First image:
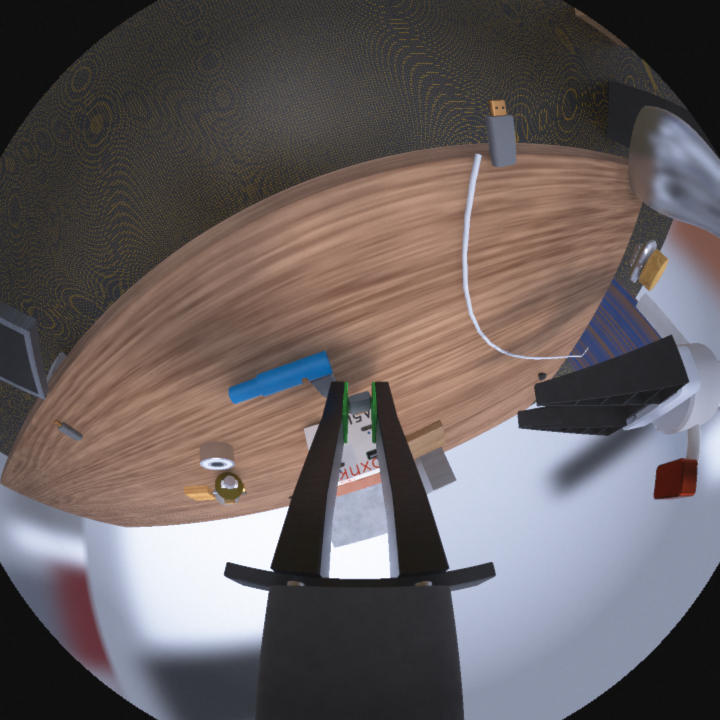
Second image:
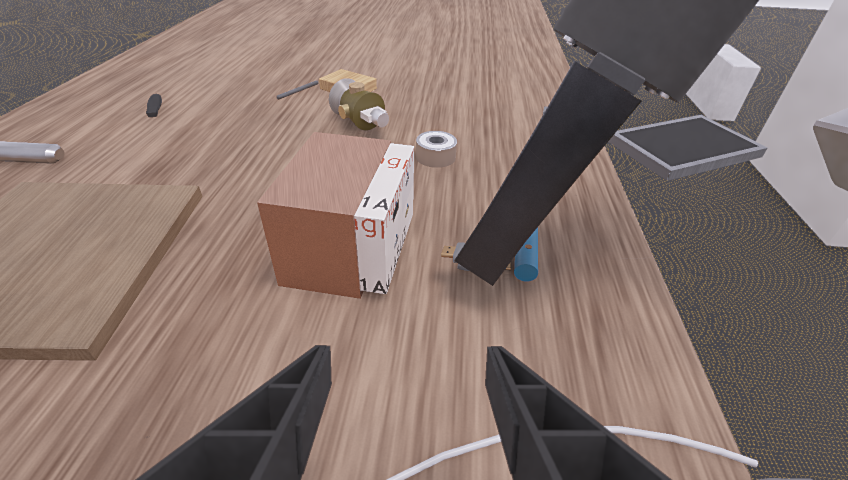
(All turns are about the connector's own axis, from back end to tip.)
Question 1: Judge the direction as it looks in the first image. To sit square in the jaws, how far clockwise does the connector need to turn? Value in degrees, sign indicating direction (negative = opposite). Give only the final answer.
16
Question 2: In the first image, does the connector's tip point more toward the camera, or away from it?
away
